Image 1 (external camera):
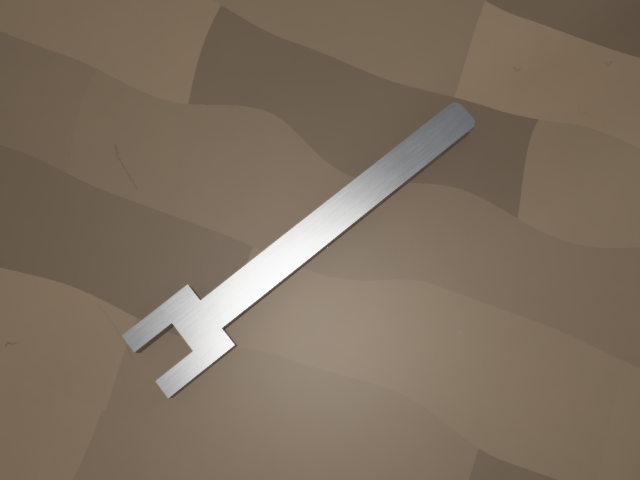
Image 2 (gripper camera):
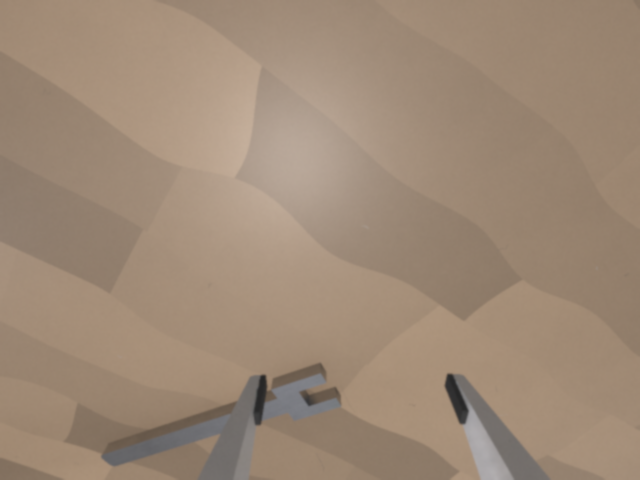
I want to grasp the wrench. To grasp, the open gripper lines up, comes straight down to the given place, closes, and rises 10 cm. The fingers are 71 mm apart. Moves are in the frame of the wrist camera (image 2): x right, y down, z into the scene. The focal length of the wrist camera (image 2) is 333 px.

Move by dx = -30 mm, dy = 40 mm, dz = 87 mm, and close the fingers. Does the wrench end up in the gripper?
Yes

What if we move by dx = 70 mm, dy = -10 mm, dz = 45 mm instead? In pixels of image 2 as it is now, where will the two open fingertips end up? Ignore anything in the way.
(410, 325) and (544, 324)
